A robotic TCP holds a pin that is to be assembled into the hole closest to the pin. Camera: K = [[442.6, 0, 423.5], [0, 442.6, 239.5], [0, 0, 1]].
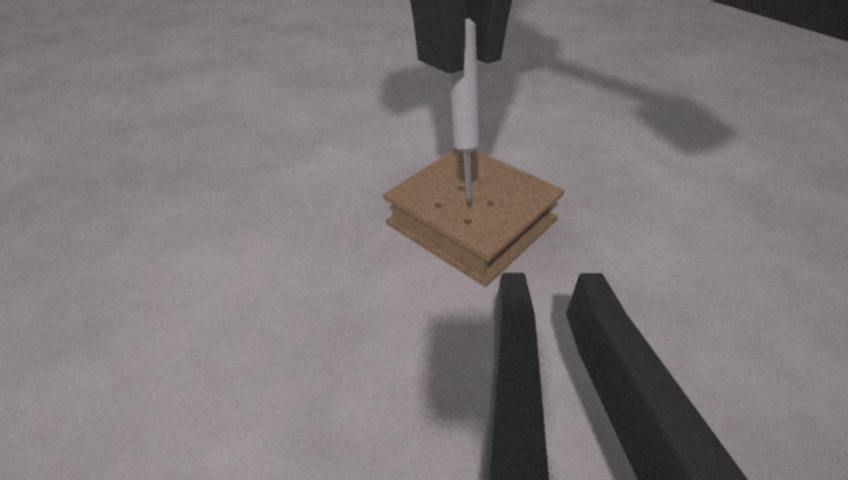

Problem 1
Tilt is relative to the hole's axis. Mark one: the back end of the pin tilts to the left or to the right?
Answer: left

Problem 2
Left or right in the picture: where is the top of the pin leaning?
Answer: Left

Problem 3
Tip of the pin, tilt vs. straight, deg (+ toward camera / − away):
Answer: 15°

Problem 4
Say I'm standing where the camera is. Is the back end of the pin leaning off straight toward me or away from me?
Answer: Away

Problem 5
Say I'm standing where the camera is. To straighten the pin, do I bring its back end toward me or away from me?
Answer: Toward
